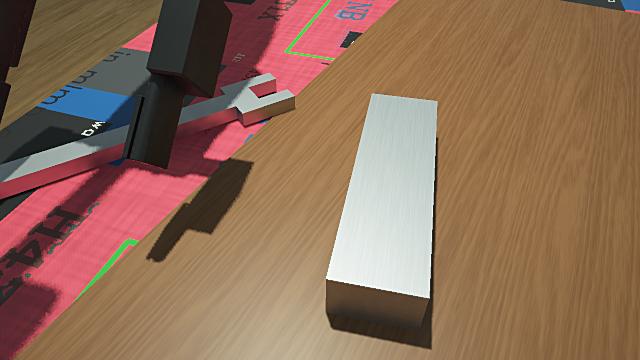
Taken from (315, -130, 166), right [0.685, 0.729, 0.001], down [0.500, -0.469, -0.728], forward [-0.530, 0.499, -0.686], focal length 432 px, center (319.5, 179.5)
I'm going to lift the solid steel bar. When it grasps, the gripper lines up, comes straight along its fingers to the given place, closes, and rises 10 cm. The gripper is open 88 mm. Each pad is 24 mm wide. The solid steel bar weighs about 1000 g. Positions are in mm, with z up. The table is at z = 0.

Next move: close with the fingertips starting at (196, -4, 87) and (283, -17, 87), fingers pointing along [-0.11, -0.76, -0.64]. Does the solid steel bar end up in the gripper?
No
